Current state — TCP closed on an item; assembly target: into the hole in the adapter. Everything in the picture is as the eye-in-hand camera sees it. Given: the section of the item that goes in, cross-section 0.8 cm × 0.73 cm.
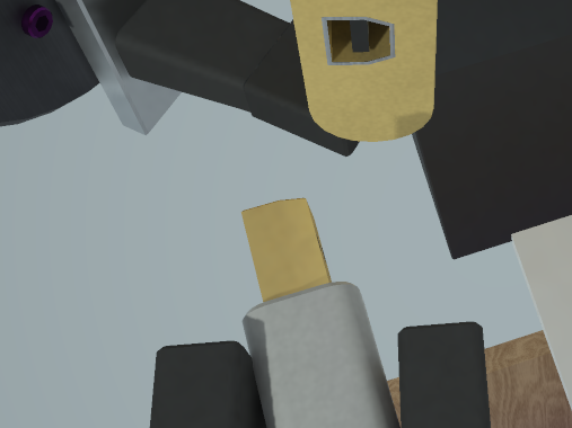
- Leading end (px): (279, 215)
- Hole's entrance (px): (359, 41)
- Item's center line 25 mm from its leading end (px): (332, 416)
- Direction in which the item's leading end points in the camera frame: [-0.32, -0.87, 0.37]
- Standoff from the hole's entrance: 24 mm
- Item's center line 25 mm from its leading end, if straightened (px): (273, 423)
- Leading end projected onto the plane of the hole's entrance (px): (283, 55)

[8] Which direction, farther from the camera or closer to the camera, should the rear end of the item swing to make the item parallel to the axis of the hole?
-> Closer

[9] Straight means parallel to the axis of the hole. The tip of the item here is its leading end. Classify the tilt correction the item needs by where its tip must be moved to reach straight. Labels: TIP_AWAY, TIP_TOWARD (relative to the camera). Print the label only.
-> TIP_AWAY

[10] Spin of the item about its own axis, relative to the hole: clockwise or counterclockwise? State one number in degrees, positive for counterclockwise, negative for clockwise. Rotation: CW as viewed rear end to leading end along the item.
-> 5

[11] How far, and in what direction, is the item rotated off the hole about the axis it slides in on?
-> 5 degrees counterclockwise

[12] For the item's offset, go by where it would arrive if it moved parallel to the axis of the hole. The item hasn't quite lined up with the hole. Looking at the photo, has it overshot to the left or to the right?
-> It has overshot to the left.

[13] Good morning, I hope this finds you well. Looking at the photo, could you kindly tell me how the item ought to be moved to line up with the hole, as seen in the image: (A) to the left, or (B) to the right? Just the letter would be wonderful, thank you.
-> B

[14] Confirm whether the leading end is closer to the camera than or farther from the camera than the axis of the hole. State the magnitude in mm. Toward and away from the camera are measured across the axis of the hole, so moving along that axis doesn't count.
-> Farther, 3 mm

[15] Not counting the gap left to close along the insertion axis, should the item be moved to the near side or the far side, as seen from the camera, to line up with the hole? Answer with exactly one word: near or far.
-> near

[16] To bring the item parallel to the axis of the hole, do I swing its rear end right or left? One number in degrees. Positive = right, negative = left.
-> -14

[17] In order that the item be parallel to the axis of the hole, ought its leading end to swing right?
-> Yes
